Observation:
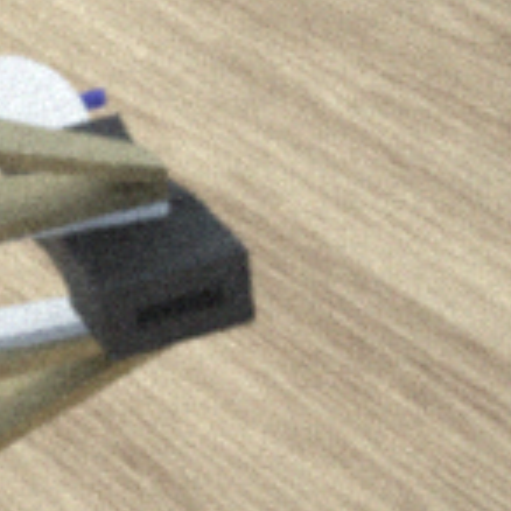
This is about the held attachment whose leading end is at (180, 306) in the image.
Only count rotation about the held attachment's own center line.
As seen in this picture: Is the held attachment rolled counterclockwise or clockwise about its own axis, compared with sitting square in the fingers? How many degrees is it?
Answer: Counterclockwise, 6 degrees

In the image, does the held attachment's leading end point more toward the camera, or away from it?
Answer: Toward

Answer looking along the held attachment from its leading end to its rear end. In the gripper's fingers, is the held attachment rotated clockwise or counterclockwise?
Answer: Counterclockwise
